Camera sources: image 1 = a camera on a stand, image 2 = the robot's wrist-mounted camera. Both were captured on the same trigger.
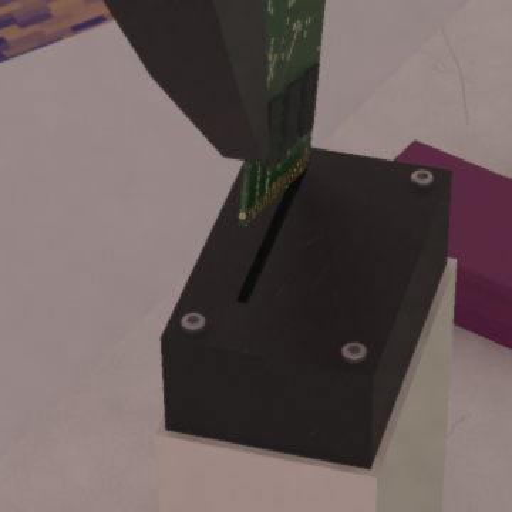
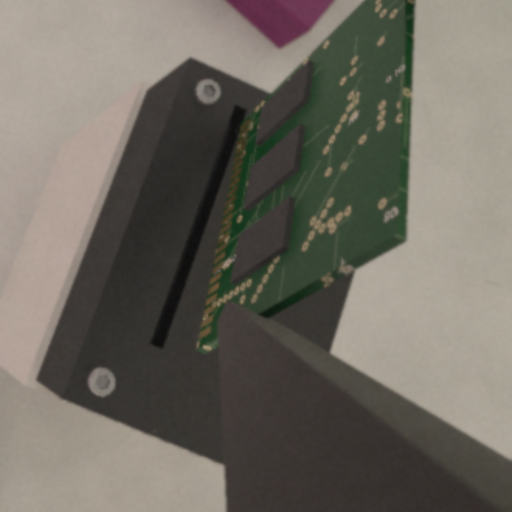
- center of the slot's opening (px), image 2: (200, 222)
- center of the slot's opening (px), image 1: (274, 229)
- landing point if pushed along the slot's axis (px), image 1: (275, 234)
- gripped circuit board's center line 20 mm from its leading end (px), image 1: (283, 103)
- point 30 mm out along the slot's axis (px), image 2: (277, 208)
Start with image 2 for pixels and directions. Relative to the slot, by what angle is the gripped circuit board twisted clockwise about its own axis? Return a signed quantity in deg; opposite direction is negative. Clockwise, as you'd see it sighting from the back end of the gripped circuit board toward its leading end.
1
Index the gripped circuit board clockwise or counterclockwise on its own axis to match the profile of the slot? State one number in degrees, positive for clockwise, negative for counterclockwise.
-1
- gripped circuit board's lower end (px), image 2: (224, 227)
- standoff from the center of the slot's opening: 11 mm
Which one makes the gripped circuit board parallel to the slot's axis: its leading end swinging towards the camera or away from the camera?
away
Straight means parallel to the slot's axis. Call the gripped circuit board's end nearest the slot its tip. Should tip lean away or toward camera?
away
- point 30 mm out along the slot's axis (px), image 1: (272, 116)
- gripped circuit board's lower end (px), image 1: (275, 195)
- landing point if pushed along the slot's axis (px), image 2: (201, 230)
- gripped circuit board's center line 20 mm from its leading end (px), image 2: (290, 174)
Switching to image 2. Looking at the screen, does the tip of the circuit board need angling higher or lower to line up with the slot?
Higher
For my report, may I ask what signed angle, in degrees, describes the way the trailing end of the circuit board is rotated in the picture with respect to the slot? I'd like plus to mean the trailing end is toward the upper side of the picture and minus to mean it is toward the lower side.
+18°
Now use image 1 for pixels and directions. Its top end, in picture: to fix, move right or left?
left
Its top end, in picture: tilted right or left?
right
